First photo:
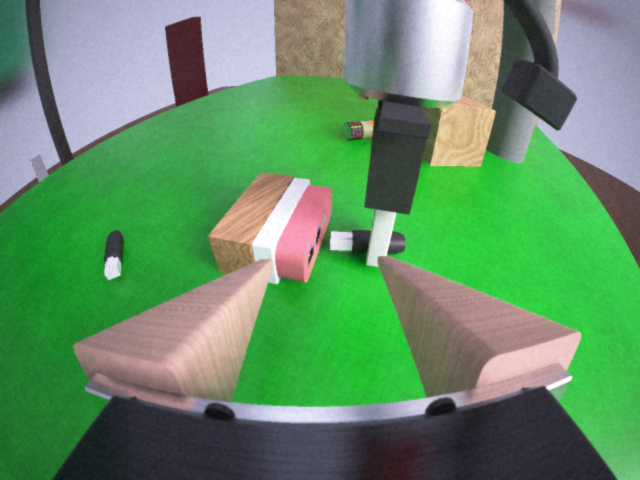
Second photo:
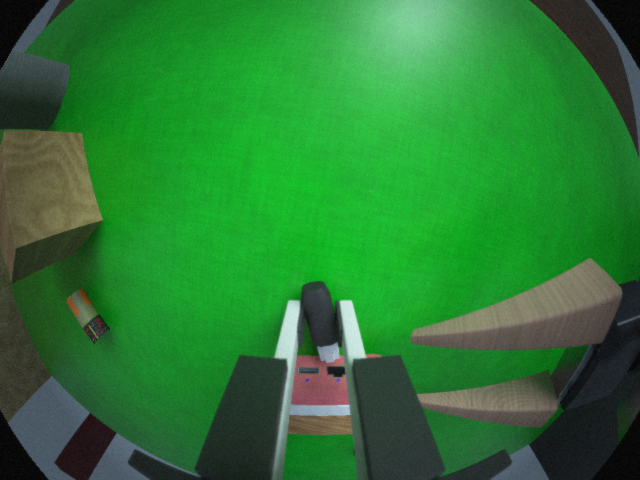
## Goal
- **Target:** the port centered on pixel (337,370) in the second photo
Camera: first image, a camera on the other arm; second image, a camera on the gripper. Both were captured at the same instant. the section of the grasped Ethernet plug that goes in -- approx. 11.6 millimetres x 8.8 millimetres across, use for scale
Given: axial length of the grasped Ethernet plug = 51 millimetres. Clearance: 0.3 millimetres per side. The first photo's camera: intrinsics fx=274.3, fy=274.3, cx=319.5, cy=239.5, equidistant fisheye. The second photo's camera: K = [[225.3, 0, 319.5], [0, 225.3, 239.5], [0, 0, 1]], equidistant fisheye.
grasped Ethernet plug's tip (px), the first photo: x=330, y=240
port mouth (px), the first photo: x=318, y=236
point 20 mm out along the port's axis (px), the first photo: x=347, y=241
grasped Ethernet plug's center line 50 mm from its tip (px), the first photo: x=401, y=243
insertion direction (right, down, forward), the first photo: [-0.97, -0.16, 0.17]
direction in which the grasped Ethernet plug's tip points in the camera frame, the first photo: [-1.00, -0.03, 0.03]
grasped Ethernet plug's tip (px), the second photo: x=330, y=356
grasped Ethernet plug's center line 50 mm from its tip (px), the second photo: x=313, y=288
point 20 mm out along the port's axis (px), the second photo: x=338, y=347
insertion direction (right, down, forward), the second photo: [0.00, 0.97, 0.25]
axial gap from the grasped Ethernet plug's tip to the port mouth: 0.0075 m
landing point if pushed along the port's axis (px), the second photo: x=329, y=364
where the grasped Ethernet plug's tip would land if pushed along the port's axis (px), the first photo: x=319, y=238
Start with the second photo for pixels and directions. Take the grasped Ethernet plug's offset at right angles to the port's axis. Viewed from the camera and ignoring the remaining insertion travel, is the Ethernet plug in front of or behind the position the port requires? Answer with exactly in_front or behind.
behind
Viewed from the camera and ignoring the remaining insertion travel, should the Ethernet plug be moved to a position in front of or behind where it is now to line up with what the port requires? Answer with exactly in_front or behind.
in_front
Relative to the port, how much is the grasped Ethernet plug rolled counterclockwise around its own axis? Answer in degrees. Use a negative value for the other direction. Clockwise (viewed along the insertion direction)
0
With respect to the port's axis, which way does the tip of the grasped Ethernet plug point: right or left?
right
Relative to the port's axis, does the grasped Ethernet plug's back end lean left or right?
left
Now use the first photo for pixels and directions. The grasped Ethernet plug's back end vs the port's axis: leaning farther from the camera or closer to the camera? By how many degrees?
farther, 8 degrees
